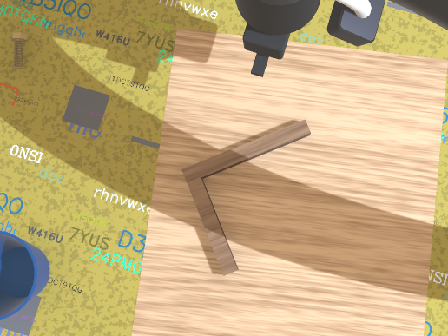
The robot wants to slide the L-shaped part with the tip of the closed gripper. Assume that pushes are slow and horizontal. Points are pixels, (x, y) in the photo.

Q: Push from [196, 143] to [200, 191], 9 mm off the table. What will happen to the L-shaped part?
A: It slides, and turns counterclockwise by about 20° (seen from above).
